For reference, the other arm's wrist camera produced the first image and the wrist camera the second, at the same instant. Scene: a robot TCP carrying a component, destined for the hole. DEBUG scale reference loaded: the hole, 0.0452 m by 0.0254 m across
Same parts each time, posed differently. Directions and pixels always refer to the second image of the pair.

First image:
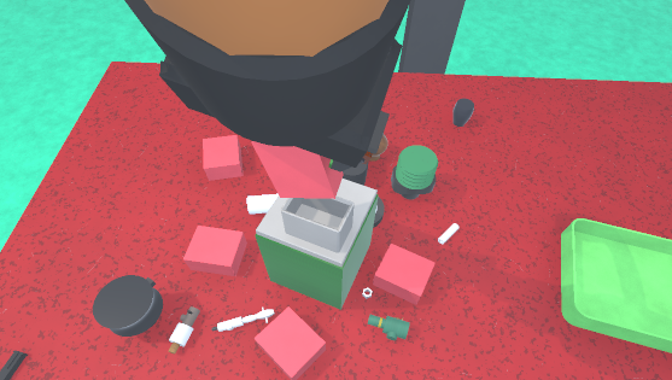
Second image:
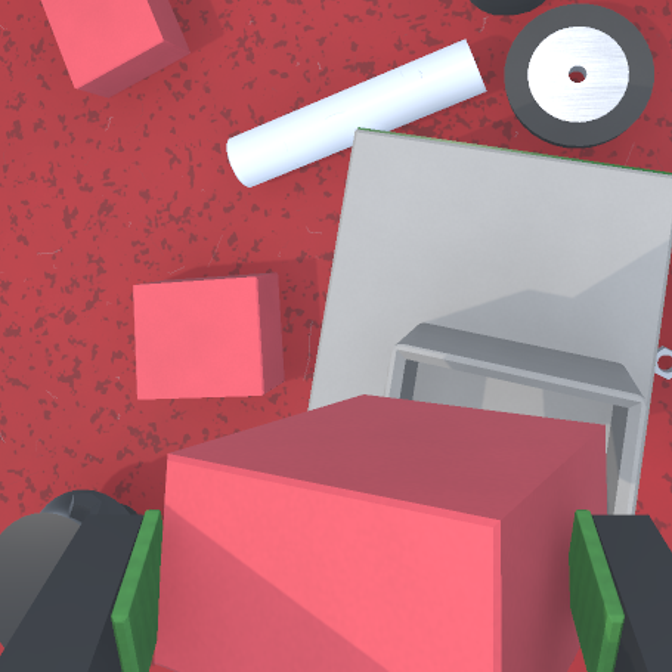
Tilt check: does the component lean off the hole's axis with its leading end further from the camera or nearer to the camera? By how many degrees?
0°
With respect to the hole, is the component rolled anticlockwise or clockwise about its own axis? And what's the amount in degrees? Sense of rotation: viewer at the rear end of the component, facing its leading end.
anticlockwise, 9°
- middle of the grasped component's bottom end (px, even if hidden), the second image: (475, 481)
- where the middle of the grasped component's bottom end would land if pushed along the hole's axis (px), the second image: (484, 443)

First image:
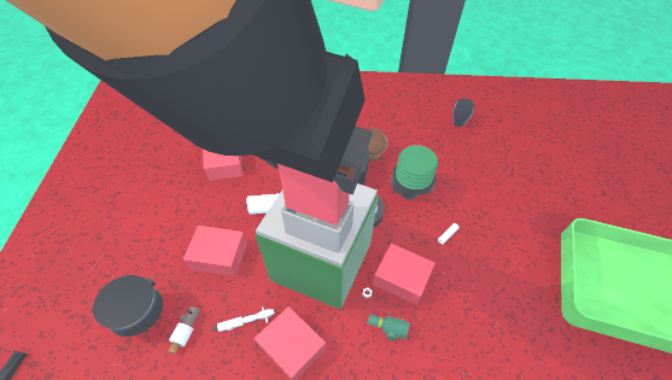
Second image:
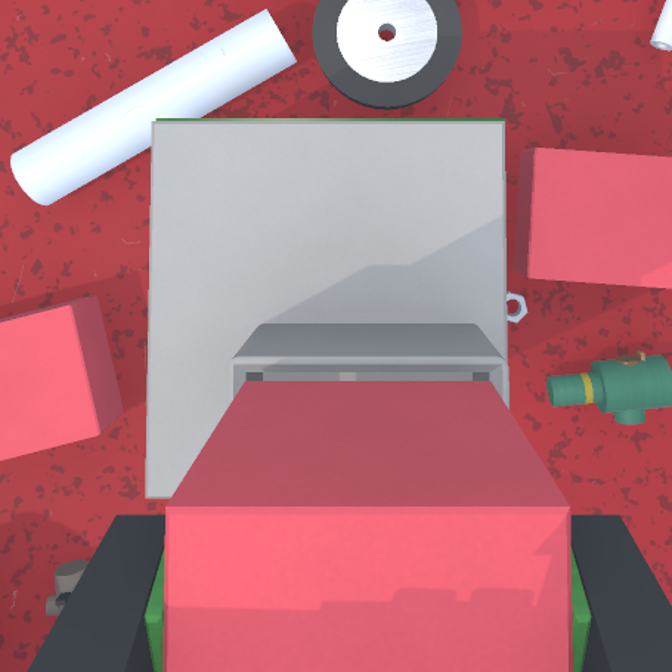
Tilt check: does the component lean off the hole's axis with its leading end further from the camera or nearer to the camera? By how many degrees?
0°
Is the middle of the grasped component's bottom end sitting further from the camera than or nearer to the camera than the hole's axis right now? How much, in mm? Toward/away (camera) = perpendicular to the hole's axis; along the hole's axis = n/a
0 mm
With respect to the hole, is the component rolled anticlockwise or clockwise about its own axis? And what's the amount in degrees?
0°
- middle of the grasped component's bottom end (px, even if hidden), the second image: (367, 449)
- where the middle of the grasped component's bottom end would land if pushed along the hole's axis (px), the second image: (367, 446)

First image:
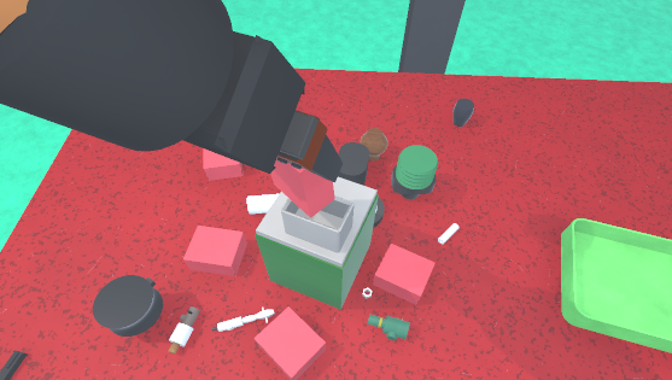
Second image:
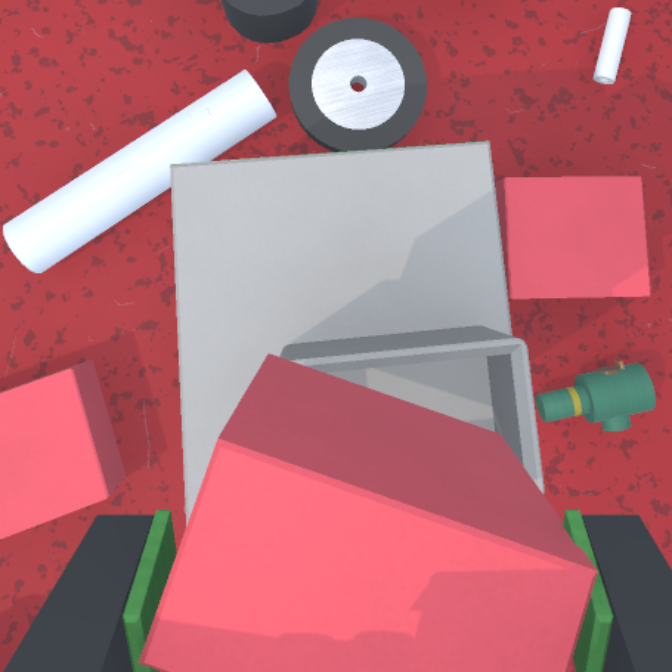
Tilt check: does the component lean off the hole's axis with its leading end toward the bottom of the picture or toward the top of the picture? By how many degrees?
up, 4°
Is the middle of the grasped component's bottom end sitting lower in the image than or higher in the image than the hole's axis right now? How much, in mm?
lower, 2 mm
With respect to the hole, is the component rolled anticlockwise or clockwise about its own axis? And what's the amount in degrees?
clockwise, 24°
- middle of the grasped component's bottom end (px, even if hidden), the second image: (362, 459)
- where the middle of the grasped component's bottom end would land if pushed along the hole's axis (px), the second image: (357, 441)
